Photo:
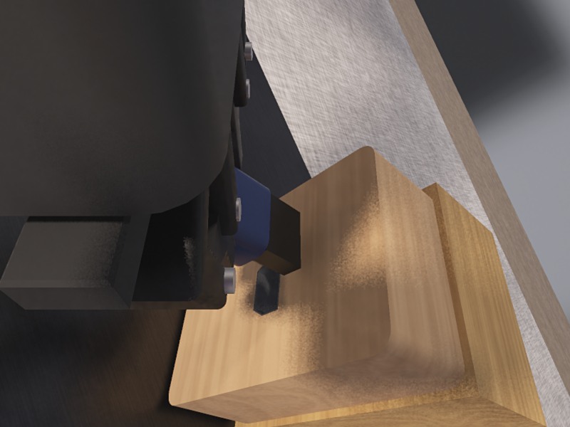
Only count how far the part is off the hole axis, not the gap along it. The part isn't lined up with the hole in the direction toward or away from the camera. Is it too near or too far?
Too near

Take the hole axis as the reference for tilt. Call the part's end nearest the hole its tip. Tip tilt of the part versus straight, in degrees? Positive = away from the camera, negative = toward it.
+4°

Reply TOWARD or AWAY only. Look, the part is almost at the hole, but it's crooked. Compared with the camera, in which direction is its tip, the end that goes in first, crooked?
AWAY

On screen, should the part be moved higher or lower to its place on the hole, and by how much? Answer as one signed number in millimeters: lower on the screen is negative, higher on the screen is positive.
-13.5 mm

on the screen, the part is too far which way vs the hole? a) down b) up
b

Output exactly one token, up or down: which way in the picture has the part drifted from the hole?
up
